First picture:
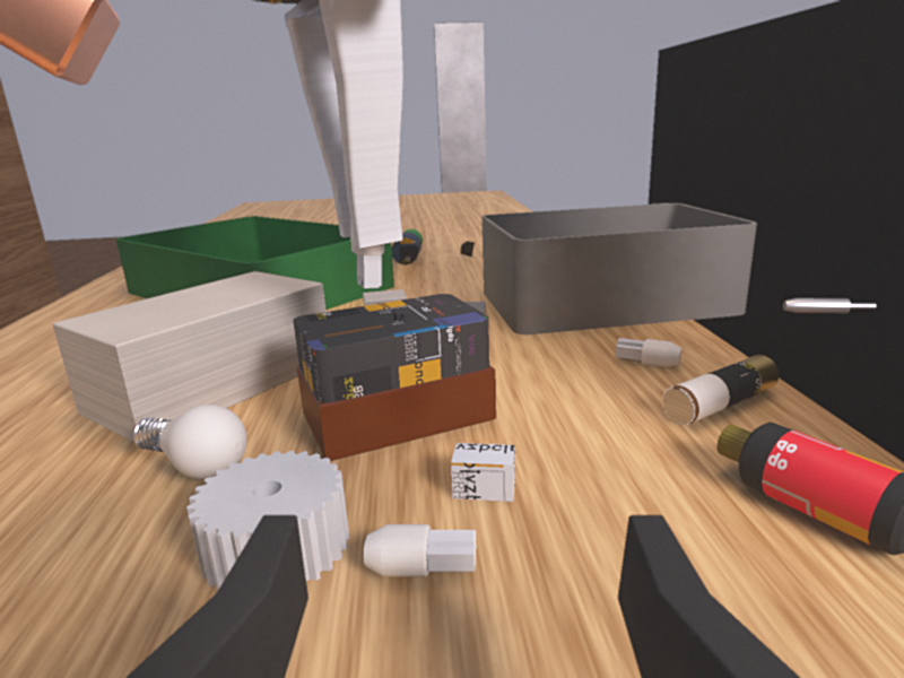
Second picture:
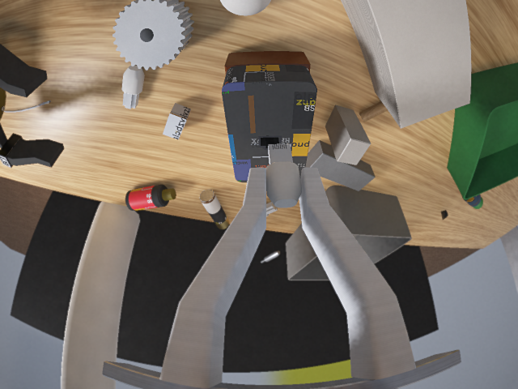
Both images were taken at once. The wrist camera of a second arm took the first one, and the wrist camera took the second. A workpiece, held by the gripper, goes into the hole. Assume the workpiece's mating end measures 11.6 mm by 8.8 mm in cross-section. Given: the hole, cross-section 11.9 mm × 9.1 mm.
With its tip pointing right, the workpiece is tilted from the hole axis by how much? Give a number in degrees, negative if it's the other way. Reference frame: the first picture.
-4

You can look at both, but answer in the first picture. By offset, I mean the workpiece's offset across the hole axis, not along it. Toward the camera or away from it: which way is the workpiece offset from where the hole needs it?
Away

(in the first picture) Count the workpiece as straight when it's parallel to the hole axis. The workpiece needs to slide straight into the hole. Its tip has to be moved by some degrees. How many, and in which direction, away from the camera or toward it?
3 degrees, away from the camera.

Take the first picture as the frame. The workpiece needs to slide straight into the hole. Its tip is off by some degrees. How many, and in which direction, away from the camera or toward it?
3 degrees, toward the camera.
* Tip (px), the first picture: (368, 285)
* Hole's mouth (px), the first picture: (391, 317)
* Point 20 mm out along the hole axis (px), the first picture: (387, 274)
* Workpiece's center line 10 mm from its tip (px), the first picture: (367, 263)
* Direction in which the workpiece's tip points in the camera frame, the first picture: [-0.03, 0.96, 0.28]
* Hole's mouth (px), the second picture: (270, 141)
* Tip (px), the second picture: (278, 147)
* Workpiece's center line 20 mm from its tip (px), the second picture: (282, 177)
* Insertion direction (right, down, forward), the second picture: [-0.01, -0.80, 0.60]
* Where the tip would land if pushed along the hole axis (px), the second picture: (277, 130)
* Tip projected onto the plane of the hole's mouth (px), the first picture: (371, 317)

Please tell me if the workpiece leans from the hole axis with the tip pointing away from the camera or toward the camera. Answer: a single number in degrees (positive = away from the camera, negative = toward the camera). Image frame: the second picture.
-5

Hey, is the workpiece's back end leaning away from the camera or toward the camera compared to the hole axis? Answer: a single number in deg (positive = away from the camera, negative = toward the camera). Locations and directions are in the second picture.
+5
